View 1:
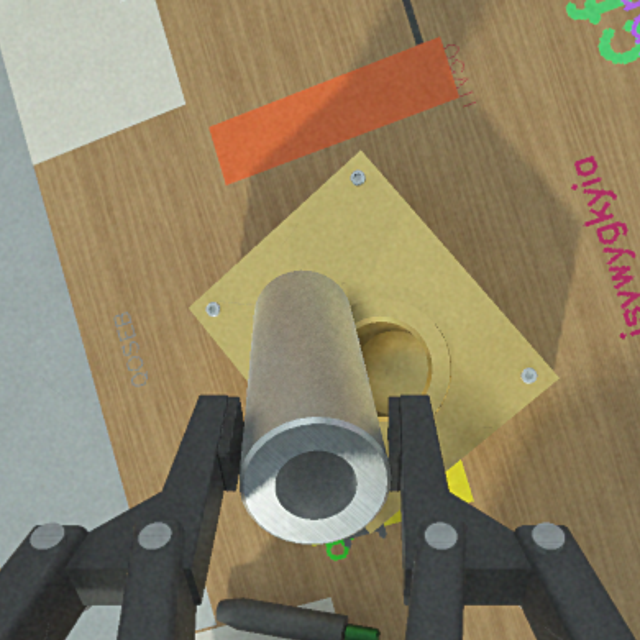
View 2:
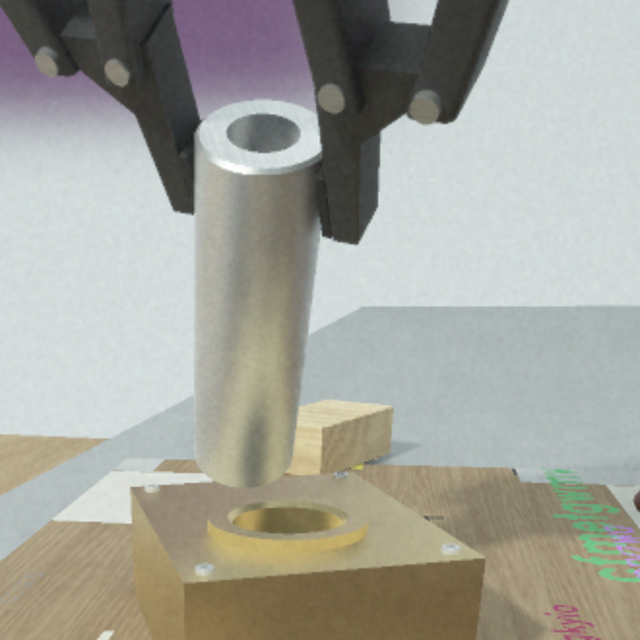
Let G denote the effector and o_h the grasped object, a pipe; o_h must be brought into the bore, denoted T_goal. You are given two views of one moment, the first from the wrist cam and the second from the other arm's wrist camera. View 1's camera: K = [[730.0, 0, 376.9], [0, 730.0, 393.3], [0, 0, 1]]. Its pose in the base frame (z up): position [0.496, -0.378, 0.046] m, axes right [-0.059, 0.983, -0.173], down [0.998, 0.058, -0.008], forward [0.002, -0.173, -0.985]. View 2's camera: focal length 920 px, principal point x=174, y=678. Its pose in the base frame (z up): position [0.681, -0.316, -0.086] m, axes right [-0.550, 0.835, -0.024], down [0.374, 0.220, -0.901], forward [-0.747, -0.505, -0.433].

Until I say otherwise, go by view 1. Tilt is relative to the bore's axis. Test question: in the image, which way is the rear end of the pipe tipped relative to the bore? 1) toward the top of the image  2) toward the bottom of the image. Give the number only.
2

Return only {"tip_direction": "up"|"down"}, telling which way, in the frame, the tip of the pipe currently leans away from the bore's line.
{"tip_direction": "up"}

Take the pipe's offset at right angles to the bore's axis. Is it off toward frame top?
Yes

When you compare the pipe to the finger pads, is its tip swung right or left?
left

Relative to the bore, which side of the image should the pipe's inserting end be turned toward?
Right

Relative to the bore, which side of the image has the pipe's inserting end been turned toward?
Left
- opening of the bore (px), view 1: x=379, y=369
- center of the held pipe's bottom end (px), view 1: x=303, y=317
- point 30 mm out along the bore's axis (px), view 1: x=357, y=363
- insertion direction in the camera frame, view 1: [0.17, 0.01, 0.98]
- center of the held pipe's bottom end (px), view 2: x=243, y=451
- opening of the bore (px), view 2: x=287, y=516
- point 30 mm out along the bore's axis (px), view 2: x=291, y=384
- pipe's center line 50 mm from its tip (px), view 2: x=254, y=270
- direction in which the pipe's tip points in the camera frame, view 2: [0.02, 0.54, 0.84]
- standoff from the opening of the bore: 11 mm
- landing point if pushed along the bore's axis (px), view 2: x=243, y=495
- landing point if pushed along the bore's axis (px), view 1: x=314, y=321

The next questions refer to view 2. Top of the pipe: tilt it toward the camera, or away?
Away

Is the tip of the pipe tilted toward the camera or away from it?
away
